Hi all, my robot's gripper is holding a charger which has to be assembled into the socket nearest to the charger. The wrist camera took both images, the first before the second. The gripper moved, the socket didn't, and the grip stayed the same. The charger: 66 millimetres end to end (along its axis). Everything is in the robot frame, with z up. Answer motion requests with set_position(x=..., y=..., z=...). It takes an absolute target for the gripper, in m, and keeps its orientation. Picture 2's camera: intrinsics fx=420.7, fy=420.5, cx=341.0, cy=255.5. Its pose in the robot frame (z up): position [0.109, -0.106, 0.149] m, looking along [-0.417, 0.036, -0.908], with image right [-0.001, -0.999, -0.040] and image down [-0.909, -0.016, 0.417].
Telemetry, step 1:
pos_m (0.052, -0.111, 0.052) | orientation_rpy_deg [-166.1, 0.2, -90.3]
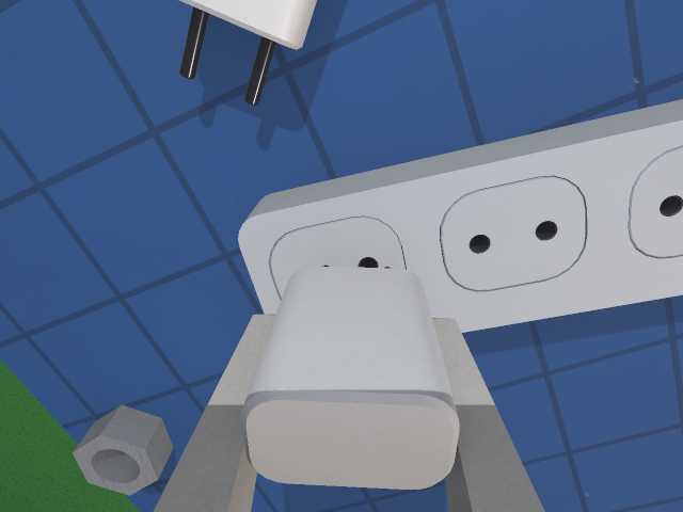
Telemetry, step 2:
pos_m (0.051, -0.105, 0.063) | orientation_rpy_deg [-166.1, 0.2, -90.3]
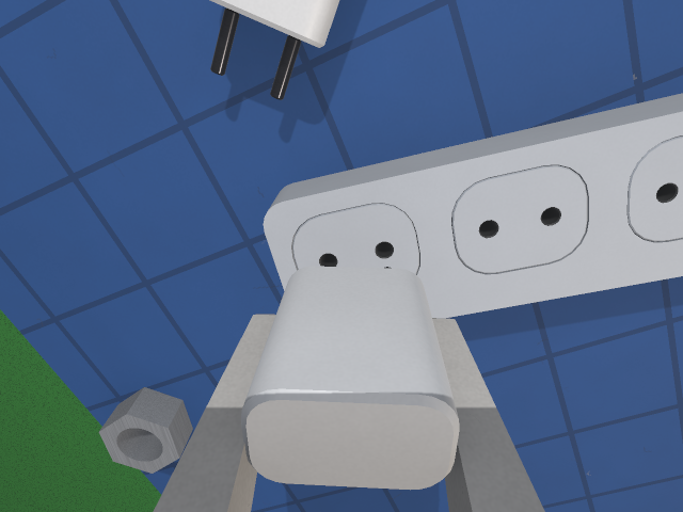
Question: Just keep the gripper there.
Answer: set_position(x=0.051, y=-0.105, z=0.063)
